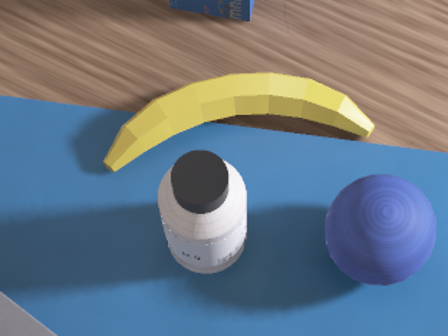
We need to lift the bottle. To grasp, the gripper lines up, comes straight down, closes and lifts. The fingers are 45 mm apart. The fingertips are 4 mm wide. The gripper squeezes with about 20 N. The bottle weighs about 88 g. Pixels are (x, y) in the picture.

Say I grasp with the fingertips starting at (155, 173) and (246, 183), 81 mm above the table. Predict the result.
It's held firmly, and lifts cleanly.
